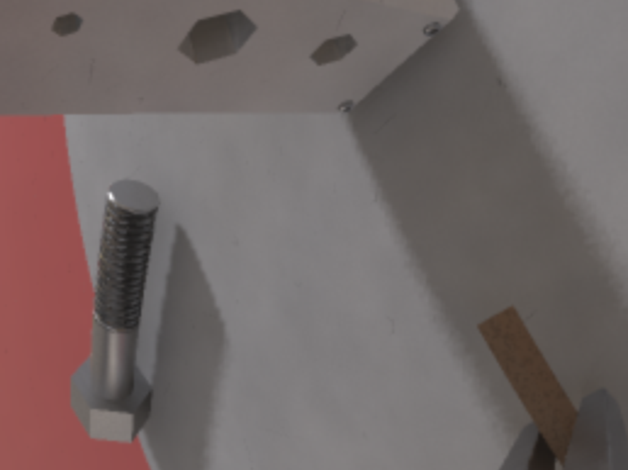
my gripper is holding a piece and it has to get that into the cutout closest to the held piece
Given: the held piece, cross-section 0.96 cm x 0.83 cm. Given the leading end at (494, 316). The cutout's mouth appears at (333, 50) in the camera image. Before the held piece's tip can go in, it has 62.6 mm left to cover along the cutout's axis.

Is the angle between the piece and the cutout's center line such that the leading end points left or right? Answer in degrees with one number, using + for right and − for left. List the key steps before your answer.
Leading end at (494, 316)
20 mm back along its center line: (546, 403)
If it were straight, that would be at (545, 403)
The difference has a component of 1.5 px right
At about 4.98 px/mm, that's 1.5 / 4.98 = 0.3 mm
Its rear end leans asin(0.3 / 20) = 1° that way, so its leading end points left
=> -1

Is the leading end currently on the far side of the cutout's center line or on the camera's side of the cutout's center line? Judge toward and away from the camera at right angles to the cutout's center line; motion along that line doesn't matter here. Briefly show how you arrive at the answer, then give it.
Leading end at (494, 316), cutout at (333, 50)
Gap along the axis ≈ 62.6 mm
Pushed straight in, it lands at (365, 53)
Its miss has a component of 16.6 px away from the camera
Scale that way ≈ 2.14 px/mm
Offset = 16.6 / 2.14 = 7.8 mm
=> far side

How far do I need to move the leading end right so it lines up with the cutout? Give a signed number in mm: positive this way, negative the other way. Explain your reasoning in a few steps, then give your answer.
Leading end at (494, 316), cutout at (333, 50)
Gap along the axis ≈ 62.6 mm
Pushed straight in, it lands at (365, 53)
Its miss has a component of 28.2 px right
Scale that way ≈ 4.65 px/mm
Offset = 28.2 / 4.65 = 6.1 mm
=> -6.1
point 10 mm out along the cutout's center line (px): (350, 90)
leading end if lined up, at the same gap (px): (466, 329)
